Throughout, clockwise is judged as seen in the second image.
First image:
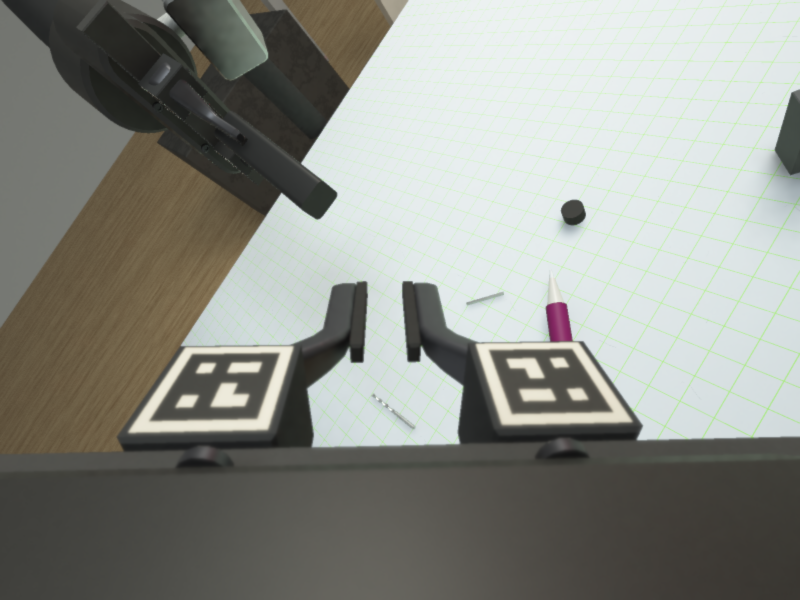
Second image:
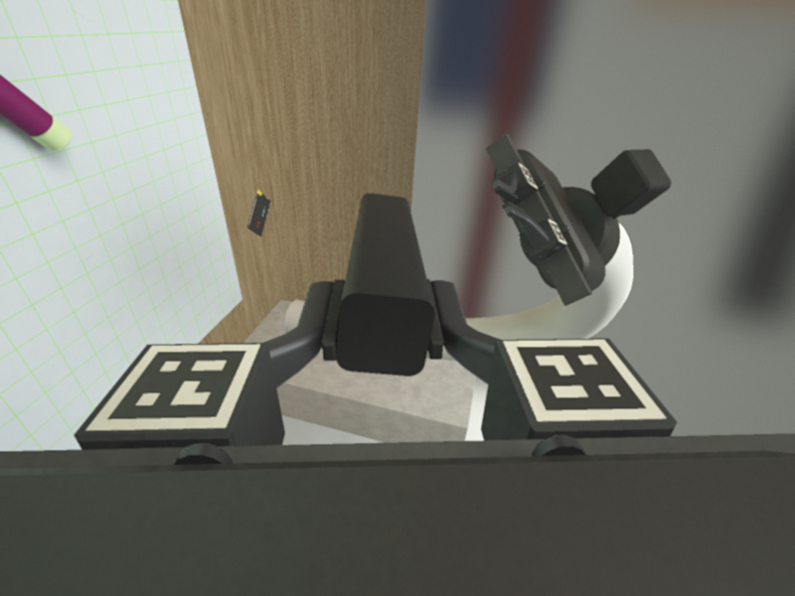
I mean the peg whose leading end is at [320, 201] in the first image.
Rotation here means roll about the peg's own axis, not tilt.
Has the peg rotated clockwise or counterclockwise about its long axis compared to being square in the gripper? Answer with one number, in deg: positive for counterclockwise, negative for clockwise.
-7
